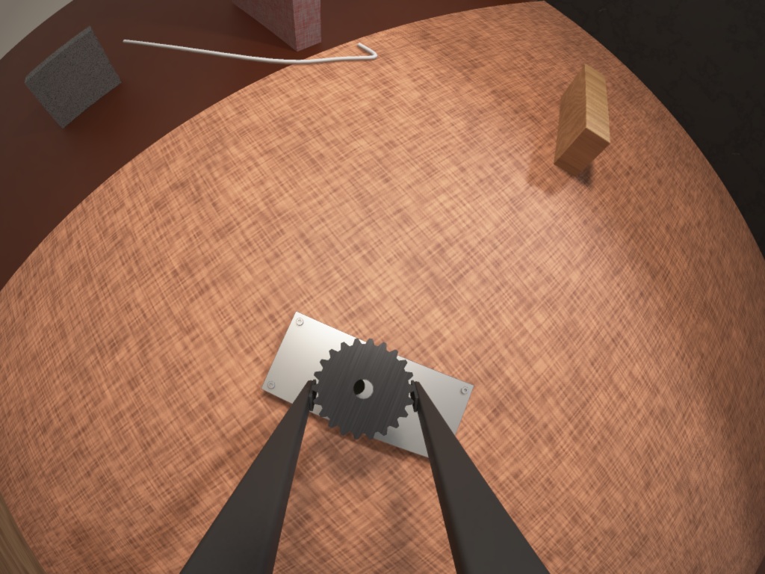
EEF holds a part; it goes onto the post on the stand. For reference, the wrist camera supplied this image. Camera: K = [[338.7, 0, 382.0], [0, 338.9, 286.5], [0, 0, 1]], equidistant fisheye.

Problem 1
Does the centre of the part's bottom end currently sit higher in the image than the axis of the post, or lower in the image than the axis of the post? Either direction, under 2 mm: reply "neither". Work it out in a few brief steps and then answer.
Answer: Leading end at (363, 389), post at (356, 385)
Gap along the axis ≈ 2.9 mm
Pushed straight on, it lands at (363, 388)
Its miss has a component of 2.9 px down in the image
Scale that way ≈ 2.2 px/mm
Offset = 2.9 / 2.2 = 1.3 mm
Answer: neither
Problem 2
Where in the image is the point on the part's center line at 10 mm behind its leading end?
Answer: (363, 388)
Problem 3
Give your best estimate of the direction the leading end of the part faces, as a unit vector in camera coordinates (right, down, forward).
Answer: [-0.06, 0.30, 0.95]
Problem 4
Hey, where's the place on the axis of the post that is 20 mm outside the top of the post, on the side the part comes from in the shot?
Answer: (357, 387)
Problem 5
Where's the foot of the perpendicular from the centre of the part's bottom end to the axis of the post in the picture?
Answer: (356, 386)
